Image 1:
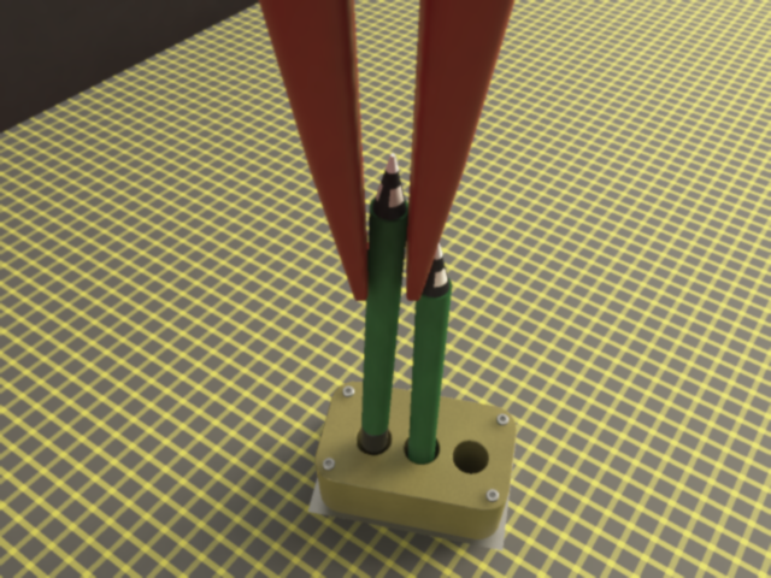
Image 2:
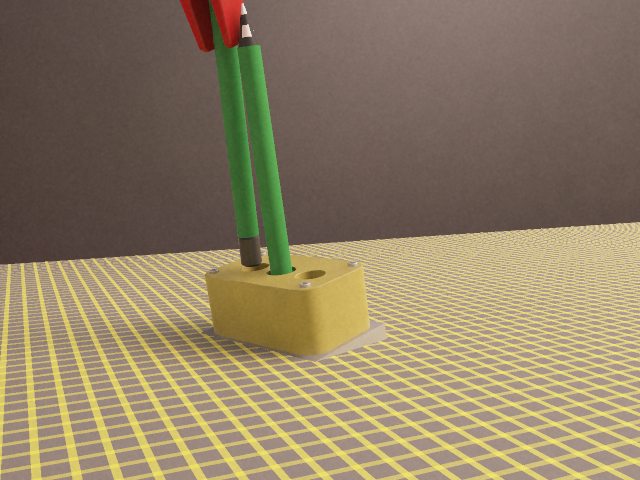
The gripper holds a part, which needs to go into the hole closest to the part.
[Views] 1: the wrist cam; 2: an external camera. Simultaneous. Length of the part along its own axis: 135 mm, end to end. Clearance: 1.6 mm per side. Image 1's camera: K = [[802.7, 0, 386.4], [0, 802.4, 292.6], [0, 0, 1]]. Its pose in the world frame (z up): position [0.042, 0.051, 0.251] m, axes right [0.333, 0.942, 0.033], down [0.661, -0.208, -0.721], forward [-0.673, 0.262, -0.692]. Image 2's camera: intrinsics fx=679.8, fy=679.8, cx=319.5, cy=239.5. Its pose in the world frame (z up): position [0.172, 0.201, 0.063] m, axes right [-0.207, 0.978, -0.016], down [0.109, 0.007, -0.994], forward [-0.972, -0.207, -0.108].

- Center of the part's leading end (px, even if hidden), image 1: (373, 441)
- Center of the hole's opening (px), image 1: (373, 438)
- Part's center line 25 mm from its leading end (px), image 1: (376, 406)
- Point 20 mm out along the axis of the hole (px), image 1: (372, 411)
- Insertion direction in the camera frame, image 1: [0.00, 0.60, 0.80]
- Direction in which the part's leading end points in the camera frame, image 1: [-0.04, 0.60, 0.80]
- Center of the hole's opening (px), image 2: (254, 267)
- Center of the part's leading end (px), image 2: (251, 264)
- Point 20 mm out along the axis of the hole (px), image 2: (247, 223)
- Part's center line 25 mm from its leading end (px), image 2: (245, 209)
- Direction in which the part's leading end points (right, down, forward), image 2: [0.09, 0.96, 0.25]
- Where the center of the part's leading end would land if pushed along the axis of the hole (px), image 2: (252, 268)
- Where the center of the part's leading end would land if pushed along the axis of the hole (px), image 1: (373, 443)
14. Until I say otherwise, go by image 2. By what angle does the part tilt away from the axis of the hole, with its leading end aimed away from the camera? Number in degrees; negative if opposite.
+1
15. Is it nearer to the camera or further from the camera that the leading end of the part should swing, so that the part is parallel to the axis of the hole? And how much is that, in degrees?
Nearer, 1 deg
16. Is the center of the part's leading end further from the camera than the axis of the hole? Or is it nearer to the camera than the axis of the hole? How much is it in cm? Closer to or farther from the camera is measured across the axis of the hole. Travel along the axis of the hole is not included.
Nearer, 0.15 cm
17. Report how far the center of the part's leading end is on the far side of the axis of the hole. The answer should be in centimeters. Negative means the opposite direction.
-0.15
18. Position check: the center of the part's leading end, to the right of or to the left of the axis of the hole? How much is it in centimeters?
Left, 0.11 cm
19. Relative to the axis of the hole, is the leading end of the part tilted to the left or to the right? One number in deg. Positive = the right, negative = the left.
-2
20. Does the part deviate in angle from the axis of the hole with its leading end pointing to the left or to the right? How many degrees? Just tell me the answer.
Left, 2 deg
